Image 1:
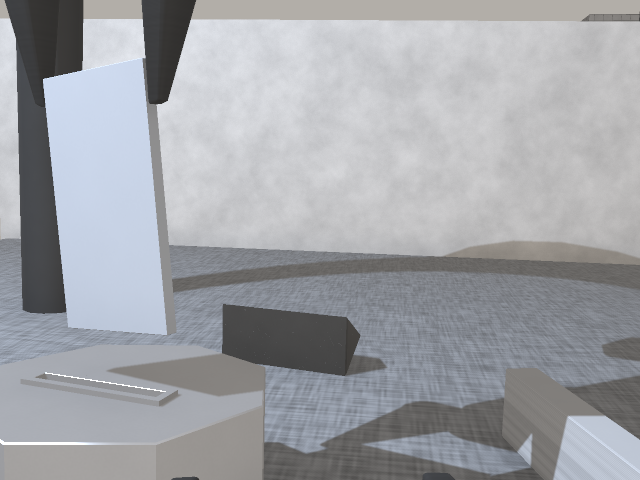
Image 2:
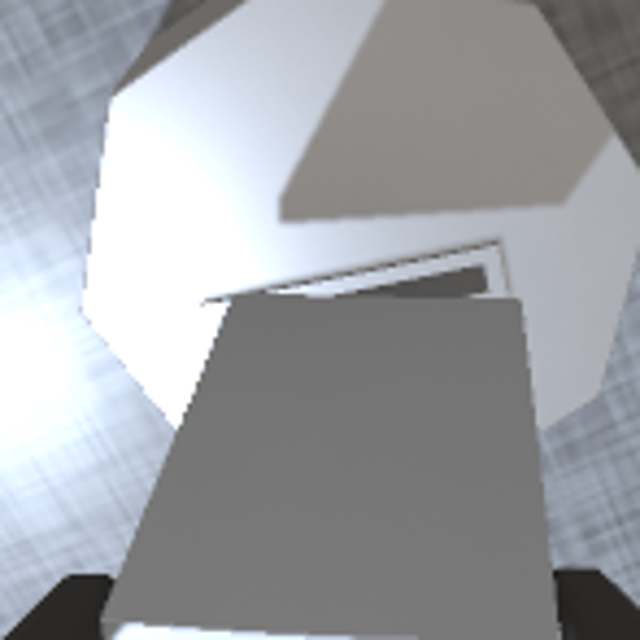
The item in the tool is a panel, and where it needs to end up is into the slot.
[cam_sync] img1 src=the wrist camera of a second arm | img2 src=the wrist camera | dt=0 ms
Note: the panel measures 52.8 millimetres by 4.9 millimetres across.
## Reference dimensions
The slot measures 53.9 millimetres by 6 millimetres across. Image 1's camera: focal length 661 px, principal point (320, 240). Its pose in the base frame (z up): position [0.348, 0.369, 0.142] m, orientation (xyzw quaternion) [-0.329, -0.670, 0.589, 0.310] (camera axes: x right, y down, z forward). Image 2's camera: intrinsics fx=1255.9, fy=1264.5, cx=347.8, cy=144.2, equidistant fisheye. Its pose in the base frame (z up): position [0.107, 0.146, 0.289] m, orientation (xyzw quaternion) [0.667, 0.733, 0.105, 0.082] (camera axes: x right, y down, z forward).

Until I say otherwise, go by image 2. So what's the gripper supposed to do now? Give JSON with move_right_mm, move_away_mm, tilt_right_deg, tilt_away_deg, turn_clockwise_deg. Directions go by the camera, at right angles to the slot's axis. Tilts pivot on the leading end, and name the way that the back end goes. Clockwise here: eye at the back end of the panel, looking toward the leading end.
{"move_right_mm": -4.2, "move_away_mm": 7.3, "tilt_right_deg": 6, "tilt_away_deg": -1, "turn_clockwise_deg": -12}
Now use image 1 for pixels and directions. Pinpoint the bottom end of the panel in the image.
(120, 330)
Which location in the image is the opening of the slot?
(98, 384)
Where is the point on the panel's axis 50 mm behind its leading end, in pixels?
(107, 198)
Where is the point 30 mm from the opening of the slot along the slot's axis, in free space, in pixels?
(97, 305)
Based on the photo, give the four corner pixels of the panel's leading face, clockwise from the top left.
(68, 328), (78, 325), (176, 332), (167, 335)
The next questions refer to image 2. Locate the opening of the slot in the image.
(354, 305)
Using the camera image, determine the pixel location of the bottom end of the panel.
(376, 308)
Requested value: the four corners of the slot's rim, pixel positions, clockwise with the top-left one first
(219, 318), (484, 264), (489, 291), (226, 345)
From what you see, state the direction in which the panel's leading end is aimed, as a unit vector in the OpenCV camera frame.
[0.08, -0.29, 0.96]
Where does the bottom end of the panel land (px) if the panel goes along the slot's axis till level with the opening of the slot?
(372, 269)
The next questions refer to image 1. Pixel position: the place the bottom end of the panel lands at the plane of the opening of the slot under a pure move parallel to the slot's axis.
(120, 380)
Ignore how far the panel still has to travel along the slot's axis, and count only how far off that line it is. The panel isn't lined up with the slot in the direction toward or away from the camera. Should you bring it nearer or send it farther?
Nearer
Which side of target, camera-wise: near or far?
Far.
